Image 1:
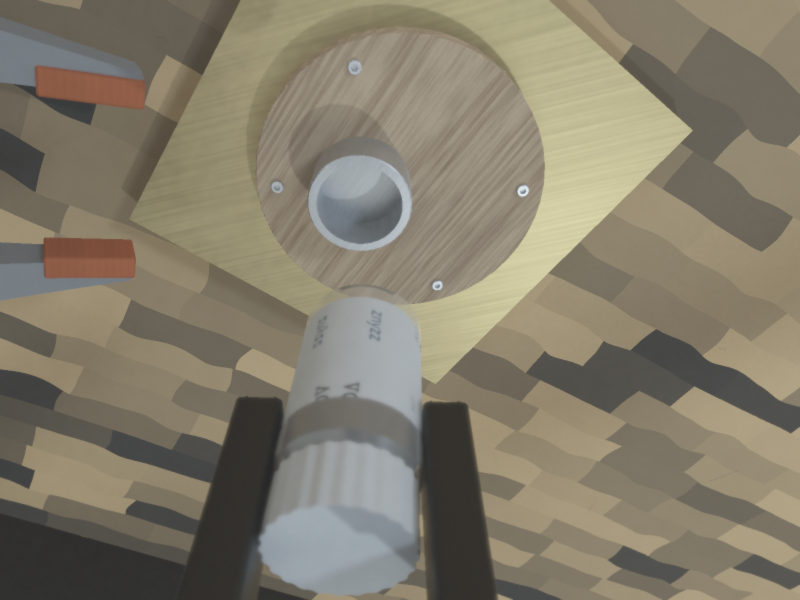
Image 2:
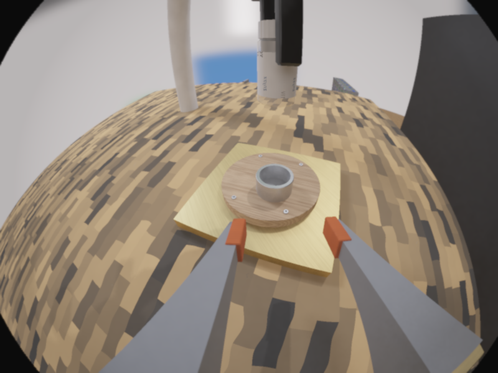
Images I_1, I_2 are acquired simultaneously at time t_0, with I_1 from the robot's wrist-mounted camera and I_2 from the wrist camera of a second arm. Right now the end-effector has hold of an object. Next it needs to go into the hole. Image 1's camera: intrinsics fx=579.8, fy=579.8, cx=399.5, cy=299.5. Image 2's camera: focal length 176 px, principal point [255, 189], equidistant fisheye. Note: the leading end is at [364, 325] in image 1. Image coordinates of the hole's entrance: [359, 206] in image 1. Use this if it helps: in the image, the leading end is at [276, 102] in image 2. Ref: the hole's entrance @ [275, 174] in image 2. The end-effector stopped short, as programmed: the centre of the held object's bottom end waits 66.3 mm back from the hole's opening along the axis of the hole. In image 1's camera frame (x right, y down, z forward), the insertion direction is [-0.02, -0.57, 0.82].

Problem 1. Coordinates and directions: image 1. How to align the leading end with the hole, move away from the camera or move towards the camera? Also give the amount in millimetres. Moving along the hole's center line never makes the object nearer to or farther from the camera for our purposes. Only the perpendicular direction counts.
0.5 mm away
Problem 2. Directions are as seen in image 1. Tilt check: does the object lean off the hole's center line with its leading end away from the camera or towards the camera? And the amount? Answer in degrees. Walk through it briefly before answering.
If it were straight, the object would be seen about 37° from end-on
It's seen about 38° from end-on
Its tail end leans 38 - 37 = 1° away from the camera, so its leading end points towards the camera
=> 1° towards
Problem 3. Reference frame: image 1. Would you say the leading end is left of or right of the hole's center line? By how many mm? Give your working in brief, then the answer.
Leading end at [364, 325], hole at [359, 206]
Gap along the axis ≈ 66.3 mm
Pushed straight in, it lands at [371, 205]
Its miss has a component of 11.6 px right
Scale that way ≈ 2.99 px/mm
Offset = 11.6 / 2.99 = 3.9 mm
=> 3.9 mm right
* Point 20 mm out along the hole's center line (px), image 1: [357, 234]
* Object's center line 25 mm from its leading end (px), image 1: [356, 400]
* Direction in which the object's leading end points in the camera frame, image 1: [0.02, -0.58, 0.82]
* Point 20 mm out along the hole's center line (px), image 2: [276, 156]
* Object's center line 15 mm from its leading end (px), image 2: [276, 82]
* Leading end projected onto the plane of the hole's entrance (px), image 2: [273, 172]
